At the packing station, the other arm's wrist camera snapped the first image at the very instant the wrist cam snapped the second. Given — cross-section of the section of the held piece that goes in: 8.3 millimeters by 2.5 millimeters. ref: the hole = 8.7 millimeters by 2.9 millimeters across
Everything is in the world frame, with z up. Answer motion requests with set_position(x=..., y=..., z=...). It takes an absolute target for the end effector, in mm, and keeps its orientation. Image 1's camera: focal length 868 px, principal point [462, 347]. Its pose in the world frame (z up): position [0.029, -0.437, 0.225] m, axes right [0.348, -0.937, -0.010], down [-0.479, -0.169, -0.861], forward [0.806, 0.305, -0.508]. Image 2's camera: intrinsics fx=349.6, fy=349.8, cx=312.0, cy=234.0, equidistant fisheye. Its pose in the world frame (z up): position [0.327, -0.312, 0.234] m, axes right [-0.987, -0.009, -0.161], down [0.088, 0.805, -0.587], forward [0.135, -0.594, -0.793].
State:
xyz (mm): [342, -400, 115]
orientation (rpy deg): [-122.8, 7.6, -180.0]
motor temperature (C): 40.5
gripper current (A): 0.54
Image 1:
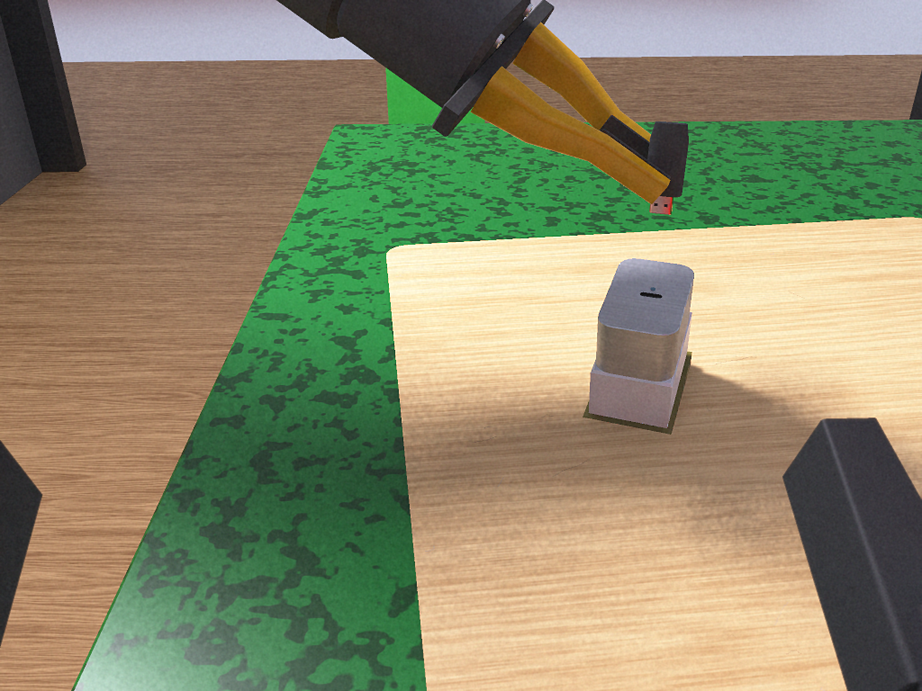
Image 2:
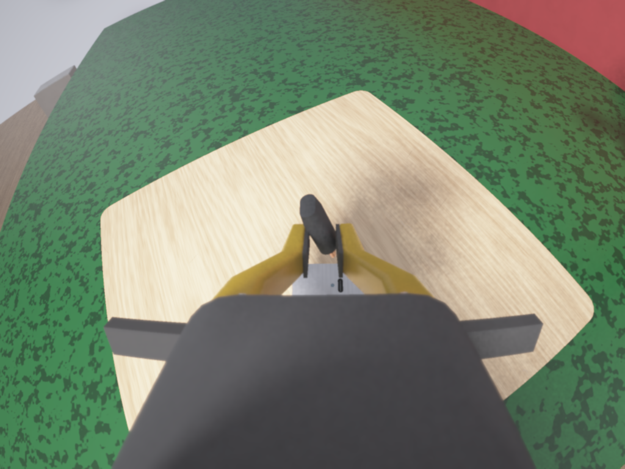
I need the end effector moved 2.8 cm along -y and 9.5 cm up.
set_position(x=342, y=-428, z=210)
